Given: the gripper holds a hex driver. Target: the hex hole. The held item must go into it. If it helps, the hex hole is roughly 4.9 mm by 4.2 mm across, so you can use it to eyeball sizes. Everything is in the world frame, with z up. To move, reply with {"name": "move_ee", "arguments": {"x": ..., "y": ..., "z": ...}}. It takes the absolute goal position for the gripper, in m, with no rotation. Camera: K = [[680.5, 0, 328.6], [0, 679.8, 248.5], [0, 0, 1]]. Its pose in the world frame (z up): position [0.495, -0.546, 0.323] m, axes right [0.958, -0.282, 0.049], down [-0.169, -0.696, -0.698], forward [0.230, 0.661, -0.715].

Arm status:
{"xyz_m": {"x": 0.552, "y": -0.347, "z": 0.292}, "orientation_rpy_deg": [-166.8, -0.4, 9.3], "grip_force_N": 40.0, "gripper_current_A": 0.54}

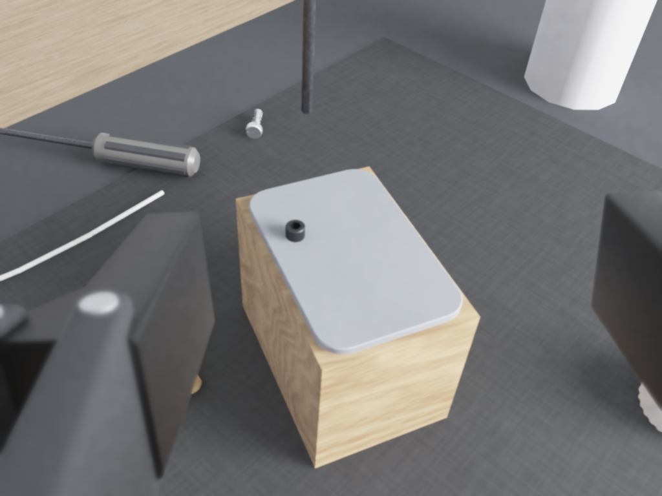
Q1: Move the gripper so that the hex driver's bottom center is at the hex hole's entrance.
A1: {"name": "move_ee", "arguments": {"x": 0.549, "y": -0.346, "z": 0.235}}

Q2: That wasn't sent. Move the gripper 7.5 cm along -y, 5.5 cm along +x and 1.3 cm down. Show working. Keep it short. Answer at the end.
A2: Now at {"x": 0.552, "y": -0.347, "z": 0.292}
Move by {"x": 0.055, "y": -0.075, "z": -0.013}
x: 0.552 + 0.055 = 0.607
y: -0.347 - 0.075 = -0.422
z: 0.292 - 0.013 = 0.279
So: {"name": "move_ee", "arguments": {"x": 0.607, "y": -0.422, "z": 0.279}}
